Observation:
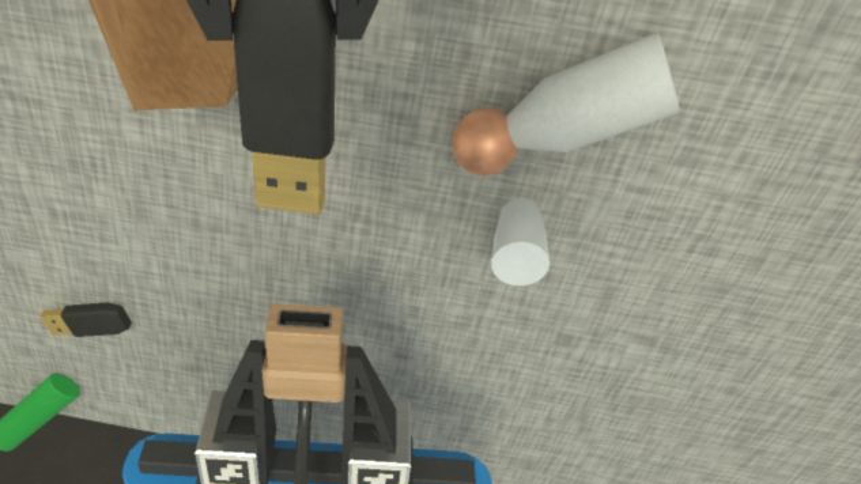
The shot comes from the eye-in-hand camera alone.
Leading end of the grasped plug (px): (290, 204)
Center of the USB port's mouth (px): (304, 319)
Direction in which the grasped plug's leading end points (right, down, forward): [-0.03, 0.71, 0.71]
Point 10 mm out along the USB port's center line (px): (304, 288)
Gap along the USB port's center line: 48.1 mm
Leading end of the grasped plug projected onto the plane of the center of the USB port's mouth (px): (296, 380)
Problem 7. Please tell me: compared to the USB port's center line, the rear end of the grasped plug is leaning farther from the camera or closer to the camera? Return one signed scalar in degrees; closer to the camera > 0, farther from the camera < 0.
0.0
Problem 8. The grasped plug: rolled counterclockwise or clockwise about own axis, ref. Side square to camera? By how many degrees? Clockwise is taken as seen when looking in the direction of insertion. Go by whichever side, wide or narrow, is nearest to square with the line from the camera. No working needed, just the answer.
14.9° clockwise
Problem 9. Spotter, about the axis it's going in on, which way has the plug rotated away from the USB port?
Clockwise
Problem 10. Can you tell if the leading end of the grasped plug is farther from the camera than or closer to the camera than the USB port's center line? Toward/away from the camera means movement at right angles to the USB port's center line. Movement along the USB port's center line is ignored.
Closer
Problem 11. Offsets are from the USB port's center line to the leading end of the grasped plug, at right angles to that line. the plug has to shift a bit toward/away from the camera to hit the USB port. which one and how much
away, 20.5 mm
